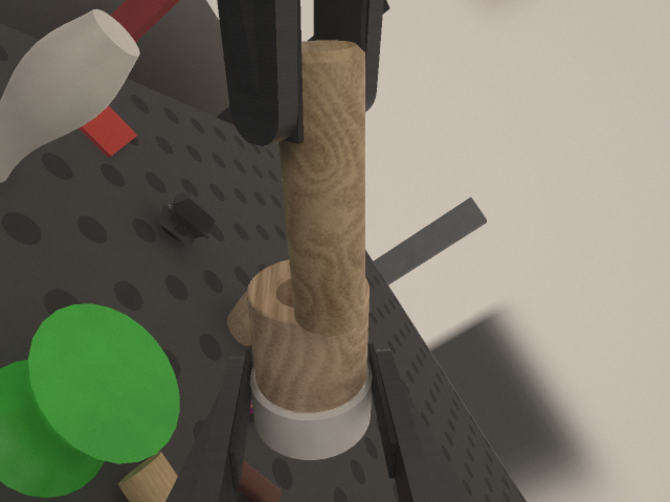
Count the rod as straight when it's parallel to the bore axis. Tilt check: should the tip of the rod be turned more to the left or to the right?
left

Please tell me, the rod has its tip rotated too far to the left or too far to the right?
Too far to the right.

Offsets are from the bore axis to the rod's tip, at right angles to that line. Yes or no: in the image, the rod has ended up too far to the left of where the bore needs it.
No

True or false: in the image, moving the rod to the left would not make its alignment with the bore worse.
True

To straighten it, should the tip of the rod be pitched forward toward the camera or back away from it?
The tip should be pitched forward toward the camera.

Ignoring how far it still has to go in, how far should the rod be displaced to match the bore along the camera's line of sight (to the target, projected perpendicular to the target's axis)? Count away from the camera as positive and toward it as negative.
+13.5 mm

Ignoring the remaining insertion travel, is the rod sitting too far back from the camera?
No.
